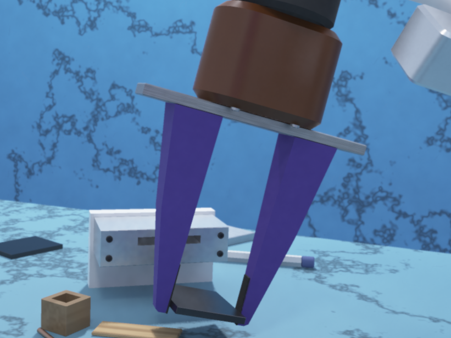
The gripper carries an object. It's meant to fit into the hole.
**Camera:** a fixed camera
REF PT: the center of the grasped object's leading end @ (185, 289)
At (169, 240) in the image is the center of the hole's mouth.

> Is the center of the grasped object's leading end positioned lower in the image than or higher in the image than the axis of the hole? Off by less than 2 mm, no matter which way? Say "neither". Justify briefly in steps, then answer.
Leading end at (185, 289), hole at (169, 240)
Gap along the axis ≈ 29.9 mm
Pushed straight in, it lands at (174, 274)
Its miss has a component of 34.3 px down in the image
Scale that way ≈ 1.53 px/mm
Offset = 34.3 / 1.53 = 22.4 mm
So: lower
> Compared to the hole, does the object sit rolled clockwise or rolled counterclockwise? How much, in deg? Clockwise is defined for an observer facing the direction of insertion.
clockwise, 13°
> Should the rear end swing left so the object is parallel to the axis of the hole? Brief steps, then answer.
Leading end at (185, 289)
30 mm back along its center line: (200, 304)
If it were straight, that would be at (198, 306)
The difference has a component of 2.4 px right
At about 1.77 px/mm, that's 2.4 / 1.77 = 1.4 mm
Its rear end leans asin(1.4 / 30) = 3° that way, so its leading end points left
So: yes
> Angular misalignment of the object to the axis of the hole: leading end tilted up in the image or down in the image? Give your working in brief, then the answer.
Leading end at (185, 289)
30 mm back along its center line: (200, 304)
If it were straight, that would be at (198, 306)
The difference has a component of 1.7 px up in the image
At about 1.76 px/mm, that's 1.7 / 1.76 = 1.0 mm
Its rear end leans asin(1.0 / 30) = 2° that way, so its leading end points down in the image
So: down
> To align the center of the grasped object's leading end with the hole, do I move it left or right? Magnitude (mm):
left, 2.7 mm
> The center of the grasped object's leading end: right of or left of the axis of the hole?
right
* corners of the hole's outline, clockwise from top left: (137, 237), (200, 235), (200, 243), (137, 245)
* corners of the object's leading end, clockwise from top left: (154, 280), (216, 291), (214, 297), (153, 287)
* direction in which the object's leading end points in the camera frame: [-0.33, -0.06, 0.94]
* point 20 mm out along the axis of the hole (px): (176, 248)
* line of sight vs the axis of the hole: 19°
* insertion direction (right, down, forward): [-0.29, -0.10, 0.95]
